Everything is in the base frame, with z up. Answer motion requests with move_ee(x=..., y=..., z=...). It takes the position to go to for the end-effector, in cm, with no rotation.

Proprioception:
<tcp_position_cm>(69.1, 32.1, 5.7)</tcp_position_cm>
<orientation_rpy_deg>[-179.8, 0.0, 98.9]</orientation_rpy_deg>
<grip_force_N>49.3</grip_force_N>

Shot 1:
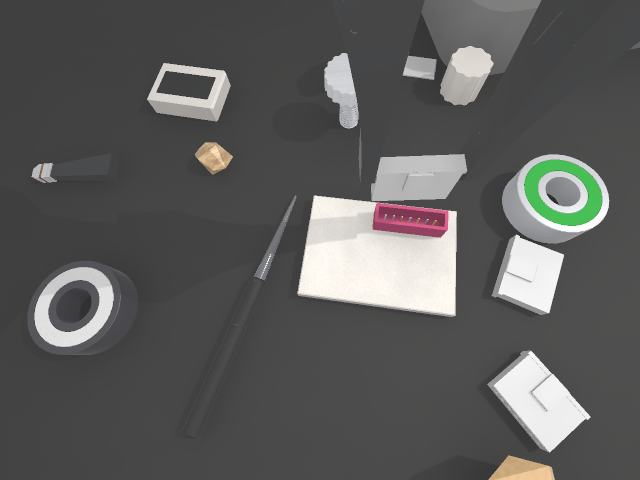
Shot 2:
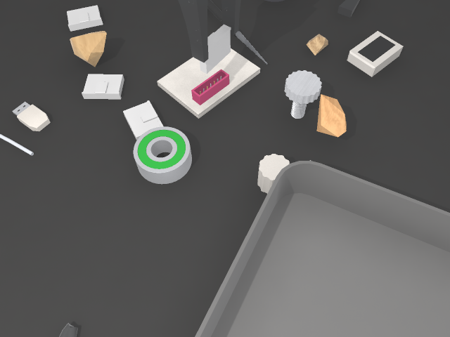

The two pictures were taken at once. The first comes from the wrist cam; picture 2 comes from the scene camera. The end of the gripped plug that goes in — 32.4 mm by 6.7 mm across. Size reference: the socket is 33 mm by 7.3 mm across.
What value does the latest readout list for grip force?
49.3 N

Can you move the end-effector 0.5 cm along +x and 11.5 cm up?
move_ee(x=69.6, y=32.1, z=17.2)
